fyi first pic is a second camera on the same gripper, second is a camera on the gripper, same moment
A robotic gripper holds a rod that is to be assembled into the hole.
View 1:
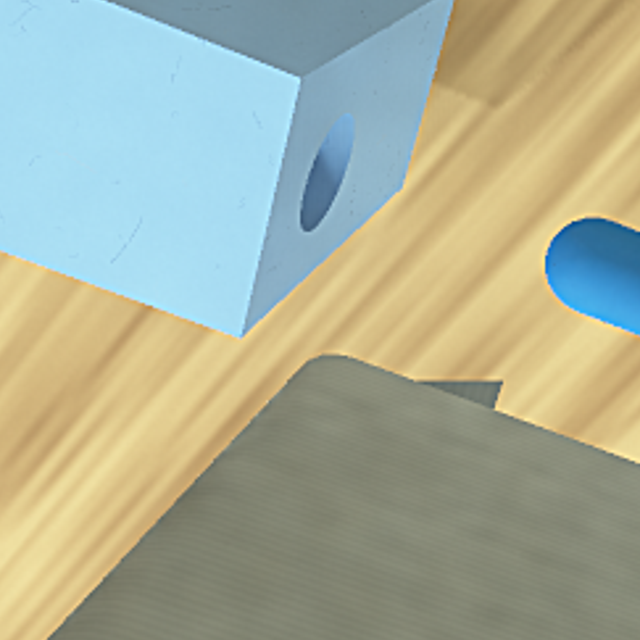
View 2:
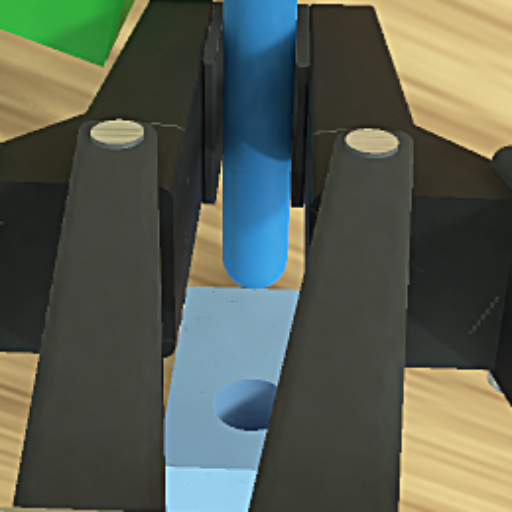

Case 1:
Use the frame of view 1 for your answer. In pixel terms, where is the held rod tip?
(549, 248)
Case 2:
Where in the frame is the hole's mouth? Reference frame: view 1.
(328, 173)
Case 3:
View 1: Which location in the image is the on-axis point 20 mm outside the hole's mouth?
(553, 260)
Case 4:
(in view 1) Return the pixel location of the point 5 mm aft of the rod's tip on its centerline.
(602, 269)
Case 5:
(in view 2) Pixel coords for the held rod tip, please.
(254, 282)
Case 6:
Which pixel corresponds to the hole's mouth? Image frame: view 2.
(251, 404)
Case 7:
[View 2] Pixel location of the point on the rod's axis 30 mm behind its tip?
(258, 77)
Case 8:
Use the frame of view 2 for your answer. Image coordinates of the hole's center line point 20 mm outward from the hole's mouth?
(254, 286)
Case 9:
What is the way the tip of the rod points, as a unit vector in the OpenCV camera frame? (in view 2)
[-0.03, 0.89, 0.45]
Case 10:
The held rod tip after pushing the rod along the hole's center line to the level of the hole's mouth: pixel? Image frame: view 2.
(252, 394)
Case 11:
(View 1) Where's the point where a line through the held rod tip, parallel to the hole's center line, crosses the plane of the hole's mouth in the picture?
(337, 165)
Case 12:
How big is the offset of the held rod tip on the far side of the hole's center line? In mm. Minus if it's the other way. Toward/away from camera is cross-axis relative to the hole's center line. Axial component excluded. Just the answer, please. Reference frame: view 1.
1.9
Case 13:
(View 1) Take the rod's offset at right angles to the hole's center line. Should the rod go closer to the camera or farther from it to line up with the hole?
Closer
